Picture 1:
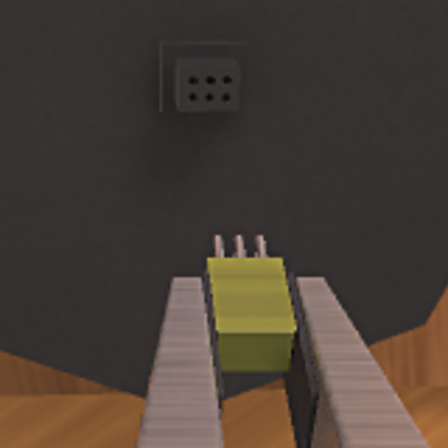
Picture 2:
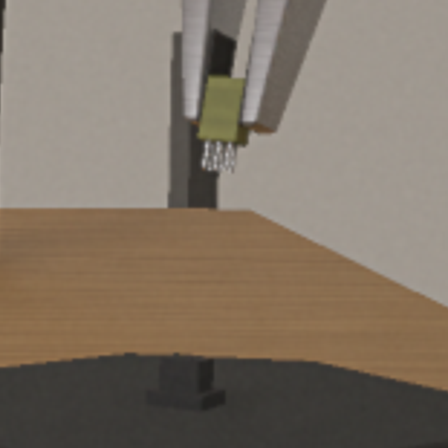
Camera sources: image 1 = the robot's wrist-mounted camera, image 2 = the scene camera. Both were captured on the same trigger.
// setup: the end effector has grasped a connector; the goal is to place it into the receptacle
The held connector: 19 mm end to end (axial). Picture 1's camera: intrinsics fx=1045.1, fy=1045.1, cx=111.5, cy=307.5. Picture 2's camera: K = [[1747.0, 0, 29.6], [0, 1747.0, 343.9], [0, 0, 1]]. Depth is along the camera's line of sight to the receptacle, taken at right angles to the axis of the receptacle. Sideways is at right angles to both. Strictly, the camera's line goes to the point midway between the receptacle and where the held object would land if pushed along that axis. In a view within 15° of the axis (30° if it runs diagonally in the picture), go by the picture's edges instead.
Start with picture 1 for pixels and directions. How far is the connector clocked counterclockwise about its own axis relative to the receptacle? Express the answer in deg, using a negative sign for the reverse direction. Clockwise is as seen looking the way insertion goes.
0
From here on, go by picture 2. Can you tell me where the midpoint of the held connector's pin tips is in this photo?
(217, 170)
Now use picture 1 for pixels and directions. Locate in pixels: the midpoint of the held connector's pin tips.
(237, 247)
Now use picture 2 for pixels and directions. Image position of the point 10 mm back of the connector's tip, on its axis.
(225, 123)
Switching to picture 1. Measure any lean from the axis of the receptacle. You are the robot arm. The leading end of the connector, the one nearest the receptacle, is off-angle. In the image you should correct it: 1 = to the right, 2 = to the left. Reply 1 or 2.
2
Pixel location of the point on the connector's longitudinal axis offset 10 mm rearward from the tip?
(245, 298)
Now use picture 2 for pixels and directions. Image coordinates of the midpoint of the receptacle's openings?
(186, 357)
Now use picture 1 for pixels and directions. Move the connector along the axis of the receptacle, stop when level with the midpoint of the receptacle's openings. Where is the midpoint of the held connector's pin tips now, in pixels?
(201, 151)
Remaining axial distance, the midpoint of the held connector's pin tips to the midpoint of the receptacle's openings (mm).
38.4 mm
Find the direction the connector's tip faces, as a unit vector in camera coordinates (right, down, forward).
[0.00, -0.64, 0.77]
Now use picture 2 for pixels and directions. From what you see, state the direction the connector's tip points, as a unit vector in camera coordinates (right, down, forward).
[-0.17, 0.99, 0.00]
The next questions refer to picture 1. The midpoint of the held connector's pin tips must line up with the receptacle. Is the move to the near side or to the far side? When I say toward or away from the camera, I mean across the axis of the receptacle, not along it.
near side
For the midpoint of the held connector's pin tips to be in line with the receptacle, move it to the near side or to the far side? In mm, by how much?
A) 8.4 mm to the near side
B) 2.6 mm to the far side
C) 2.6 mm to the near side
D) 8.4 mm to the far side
A
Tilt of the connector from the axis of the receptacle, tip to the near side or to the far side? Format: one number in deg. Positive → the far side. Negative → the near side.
-11
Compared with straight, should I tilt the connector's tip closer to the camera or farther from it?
Farther from the camera.
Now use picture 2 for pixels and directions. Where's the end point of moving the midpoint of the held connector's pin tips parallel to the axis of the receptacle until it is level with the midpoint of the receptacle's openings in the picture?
(212, 351)
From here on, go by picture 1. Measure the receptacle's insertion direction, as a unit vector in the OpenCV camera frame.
[-0.04, -0.44, 0.90]
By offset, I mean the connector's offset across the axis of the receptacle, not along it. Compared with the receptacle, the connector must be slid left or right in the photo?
Right
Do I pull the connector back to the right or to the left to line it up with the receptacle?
right
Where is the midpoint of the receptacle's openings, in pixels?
(209, 89)
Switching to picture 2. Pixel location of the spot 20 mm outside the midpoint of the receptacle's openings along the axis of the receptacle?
(189, 262)
